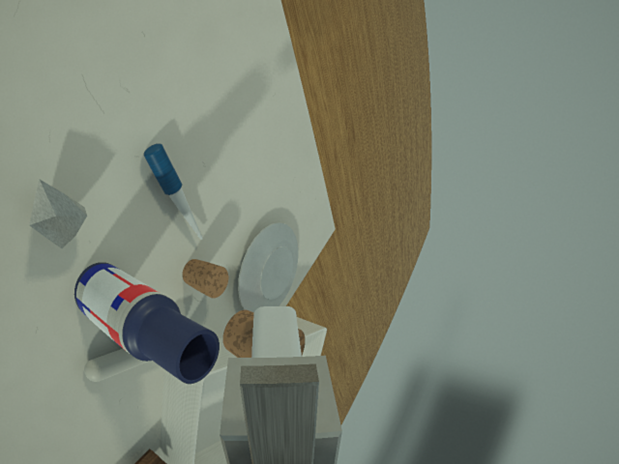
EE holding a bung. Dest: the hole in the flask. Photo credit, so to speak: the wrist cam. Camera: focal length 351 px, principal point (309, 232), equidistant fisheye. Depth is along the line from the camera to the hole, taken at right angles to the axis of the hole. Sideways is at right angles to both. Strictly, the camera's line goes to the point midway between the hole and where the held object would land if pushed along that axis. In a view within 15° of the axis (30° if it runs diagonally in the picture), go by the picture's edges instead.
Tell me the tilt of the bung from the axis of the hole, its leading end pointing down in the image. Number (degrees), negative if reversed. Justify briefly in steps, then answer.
Leading end at (239, 330)
10 mm back along its center line: (254, 338)
If it were straight, that would be at (255, 338)
The difference has a component of 0.9 px down in the image
At about 2.05 px/mm, that's 0.9 / 2.05 = 0.4 mm
Its tail end leans asin(0.4 / 10) = 2° that way, so its leading end points up in the image
=> -2

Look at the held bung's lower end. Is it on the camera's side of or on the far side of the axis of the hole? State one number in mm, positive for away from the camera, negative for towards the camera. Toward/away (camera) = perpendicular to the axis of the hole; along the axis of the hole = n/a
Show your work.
Leading end at (239, 330), hole at (198, 357)
Gap along the axis ≈ 10.8 mm
Pushed straight in, it lands at (223, 323)
Its miss has a component of 5.6 px away from the camera
Scale that way ≈ 1.2 px/mm
Offset = 5.6 / 1.2 = 4.7 mm
=> 4.7

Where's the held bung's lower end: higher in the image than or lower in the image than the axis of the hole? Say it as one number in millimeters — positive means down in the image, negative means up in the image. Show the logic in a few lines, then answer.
Leading end at (239, 330), hole at (198, 357)
Gap along the axis ≈ 10.8 mm
Pushed straight in, it lands at (223, 323)
Its miss has a component of 41.7 px up in the image
Scale that way ≈ 1.95 px/mm
Offset = 41.7 / 1.95 = 21.4 mm
=> -21.4

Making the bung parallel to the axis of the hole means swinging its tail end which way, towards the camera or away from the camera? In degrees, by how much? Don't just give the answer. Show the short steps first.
Leading end at (239, 330)
10 mm back along its center line: (254, 338)
If it were straight, that would be at (255, 338)
The difference has a component of 0.4 px towards the camera
At about 1.08 px/mm, that's 0.4 / 1.08 = 0.4 mm
Its tail end leans asin(0.4 / 10) = 2° that way, so its leading end points away from the camera
=> 2° away

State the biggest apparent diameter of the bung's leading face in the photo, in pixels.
45

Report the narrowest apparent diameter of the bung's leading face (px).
27

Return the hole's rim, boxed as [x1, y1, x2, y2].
[179, 333, 216, 380]

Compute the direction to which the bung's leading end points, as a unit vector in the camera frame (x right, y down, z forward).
[-0.83, -0.23, 0.51]

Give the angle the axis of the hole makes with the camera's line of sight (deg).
53

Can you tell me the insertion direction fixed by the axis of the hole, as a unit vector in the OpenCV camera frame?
[-0.86, -0.21, 0.47]

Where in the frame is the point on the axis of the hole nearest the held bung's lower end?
(214, 366)

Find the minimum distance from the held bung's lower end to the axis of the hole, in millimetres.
21.9
